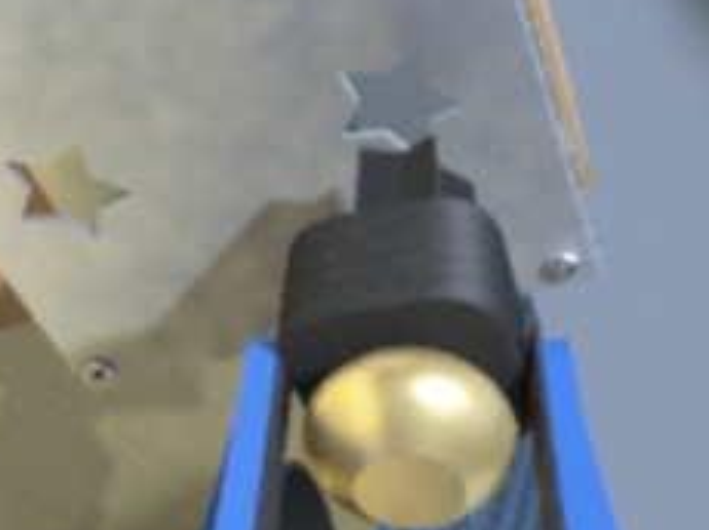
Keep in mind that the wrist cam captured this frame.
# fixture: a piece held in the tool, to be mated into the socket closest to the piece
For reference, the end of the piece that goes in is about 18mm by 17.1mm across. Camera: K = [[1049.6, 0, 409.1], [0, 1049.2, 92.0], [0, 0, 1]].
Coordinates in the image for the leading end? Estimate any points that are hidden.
(409, 178)
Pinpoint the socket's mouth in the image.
(397, 106)
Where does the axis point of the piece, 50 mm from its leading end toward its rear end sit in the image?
(409, 475)
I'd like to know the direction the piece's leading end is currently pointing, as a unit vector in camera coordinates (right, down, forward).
[0.00, -0.57, 0.82]
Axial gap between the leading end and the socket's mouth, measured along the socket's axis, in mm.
12 mm
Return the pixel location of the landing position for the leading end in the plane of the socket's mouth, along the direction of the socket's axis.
(409, 130)
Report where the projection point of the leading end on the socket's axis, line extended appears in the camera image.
(396, 153)
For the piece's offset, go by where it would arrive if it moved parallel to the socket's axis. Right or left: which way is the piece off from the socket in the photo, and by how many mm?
Right, 2 mm
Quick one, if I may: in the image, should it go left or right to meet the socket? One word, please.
left
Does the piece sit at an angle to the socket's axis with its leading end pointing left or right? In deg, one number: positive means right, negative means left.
0
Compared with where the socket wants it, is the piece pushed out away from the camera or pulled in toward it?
Pushed out
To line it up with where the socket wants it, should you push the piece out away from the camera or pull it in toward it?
Pull in
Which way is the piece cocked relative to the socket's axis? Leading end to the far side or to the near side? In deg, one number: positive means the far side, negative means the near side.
0
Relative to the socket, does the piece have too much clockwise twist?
Yes.
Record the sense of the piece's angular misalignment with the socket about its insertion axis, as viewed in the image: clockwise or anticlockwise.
clockwise
